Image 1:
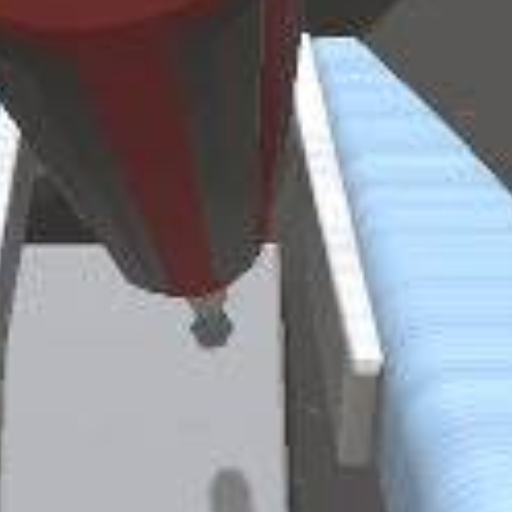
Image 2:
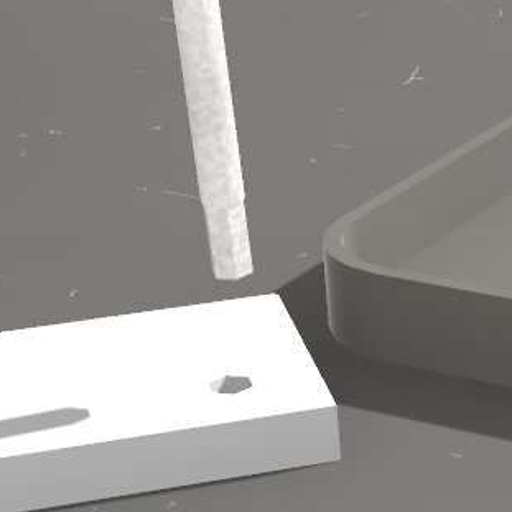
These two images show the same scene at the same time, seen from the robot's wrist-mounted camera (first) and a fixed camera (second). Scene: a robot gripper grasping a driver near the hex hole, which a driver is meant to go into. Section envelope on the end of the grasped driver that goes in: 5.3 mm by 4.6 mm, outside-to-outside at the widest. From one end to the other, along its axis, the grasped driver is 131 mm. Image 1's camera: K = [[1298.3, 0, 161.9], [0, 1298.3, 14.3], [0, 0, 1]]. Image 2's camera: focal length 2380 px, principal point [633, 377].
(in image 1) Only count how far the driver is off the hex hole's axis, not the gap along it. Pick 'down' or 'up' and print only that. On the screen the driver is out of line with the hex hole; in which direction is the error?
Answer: up
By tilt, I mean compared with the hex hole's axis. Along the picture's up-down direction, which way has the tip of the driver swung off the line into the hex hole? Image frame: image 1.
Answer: Upward
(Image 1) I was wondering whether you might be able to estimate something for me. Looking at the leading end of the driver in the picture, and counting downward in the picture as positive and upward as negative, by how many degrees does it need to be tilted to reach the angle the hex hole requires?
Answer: +2.2°
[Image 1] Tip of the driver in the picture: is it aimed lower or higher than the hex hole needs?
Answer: higher
